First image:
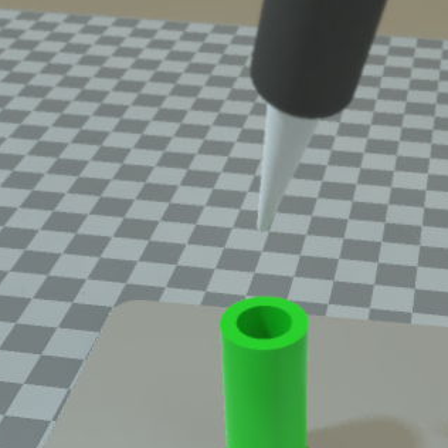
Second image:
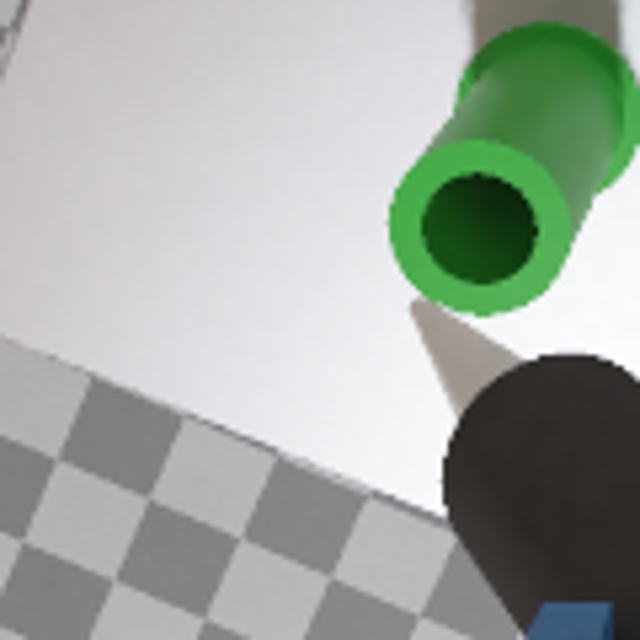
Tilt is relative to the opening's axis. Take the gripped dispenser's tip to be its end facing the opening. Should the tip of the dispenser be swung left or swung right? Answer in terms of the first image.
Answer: It should be swung right.
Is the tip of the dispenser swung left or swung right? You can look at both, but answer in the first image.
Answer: It's swung left.
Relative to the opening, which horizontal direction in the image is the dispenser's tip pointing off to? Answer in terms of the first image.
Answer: Left
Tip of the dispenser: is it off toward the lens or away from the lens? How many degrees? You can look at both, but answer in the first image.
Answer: Away from the lens, 25.0°
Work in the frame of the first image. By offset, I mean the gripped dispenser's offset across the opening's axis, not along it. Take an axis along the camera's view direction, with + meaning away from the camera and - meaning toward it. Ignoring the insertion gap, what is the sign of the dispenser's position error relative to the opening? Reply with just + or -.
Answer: +
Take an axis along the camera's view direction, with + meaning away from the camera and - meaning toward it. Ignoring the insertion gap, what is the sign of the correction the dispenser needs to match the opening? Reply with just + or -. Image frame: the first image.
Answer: -
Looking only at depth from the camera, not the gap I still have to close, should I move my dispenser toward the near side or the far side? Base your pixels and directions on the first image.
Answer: Toward the near side.
